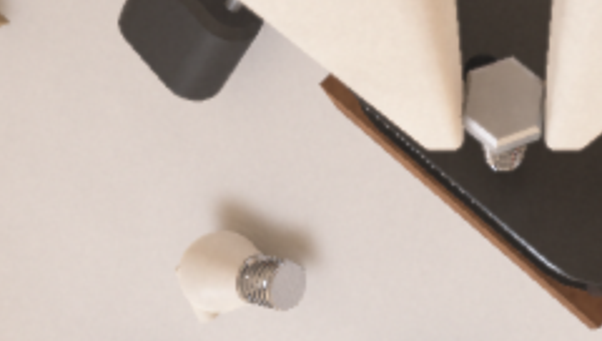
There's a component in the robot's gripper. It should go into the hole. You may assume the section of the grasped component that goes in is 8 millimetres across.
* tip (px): [504, 151]
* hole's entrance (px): [483, 74]
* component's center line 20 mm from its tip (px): [504, 129]
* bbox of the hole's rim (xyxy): [462, 53, 505, 95]
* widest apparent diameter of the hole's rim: 43 px
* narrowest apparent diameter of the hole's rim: 42 px
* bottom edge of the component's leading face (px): [504, 170]
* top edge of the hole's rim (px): [483, 53]
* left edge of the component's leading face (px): [484, 151]
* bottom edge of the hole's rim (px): [483, 95]
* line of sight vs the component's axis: 11 degrees
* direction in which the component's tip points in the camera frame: [0.00, 0.24, 0.97]
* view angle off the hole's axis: 16 degrees
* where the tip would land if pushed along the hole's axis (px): [504, 157]
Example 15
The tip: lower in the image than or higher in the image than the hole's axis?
lower
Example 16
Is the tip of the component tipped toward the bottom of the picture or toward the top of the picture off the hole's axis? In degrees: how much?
0 degrees
